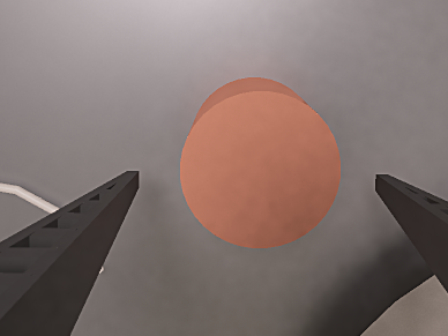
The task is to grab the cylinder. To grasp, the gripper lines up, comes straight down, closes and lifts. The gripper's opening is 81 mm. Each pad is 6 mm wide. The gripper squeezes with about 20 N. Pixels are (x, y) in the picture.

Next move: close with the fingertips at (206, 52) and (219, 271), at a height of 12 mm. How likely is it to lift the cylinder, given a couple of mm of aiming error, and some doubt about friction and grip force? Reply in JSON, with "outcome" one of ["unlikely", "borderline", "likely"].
{"outcome": "borderline"}
